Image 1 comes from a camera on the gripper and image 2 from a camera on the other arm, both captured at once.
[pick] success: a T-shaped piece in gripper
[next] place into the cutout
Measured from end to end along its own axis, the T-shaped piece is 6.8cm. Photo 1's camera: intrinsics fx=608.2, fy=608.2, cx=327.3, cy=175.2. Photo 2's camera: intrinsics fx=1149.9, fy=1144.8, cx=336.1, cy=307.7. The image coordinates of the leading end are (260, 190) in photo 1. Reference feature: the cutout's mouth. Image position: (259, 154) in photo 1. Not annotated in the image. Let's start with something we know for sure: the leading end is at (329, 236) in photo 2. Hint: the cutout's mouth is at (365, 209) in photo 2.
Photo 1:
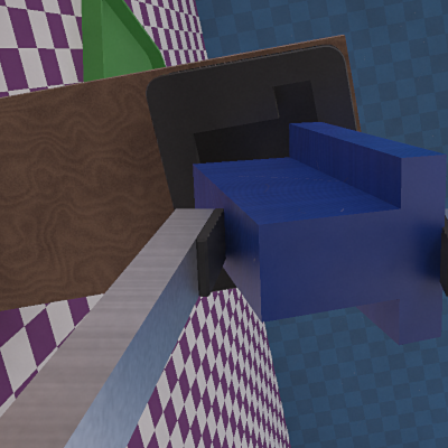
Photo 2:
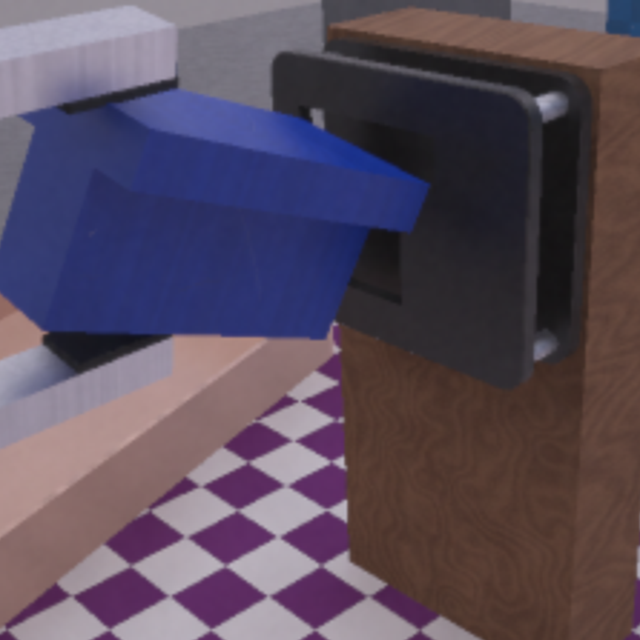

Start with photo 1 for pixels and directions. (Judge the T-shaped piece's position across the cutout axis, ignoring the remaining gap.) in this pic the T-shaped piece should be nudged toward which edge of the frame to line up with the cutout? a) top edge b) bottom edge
a

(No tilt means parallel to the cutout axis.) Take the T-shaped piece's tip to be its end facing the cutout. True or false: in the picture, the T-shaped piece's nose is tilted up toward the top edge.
False

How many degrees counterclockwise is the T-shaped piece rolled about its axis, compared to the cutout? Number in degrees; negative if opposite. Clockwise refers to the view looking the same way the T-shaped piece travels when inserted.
-10

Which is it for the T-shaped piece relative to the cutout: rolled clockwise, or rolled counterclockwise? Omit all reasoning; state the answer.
Clockwise

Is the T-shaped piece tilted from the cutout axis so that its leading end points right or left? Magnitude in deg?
Left, 22 deg
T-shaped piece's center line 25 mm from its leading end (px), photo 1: (287, 209)
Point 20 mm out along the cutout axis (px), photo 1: (252, 168)
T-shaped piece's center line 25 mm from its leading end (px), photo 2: (240, 225)
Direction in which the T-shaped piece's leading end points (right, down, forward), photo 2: [0.66, 0.04, 0.75]
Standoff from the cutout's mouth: 18.2 mm
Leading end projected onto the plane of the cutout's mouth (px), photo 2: (389, 213)
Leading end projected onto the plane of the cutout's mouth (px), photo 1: (266, 175)

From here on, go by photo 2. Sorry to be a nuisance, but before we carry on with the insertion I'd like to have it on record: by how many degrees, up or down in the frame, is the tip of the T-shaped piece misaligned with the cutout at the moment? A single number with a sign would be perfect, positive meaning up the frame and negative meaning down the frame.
-19°

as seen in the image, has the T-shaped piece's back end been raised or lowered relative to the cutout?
it's been raised.
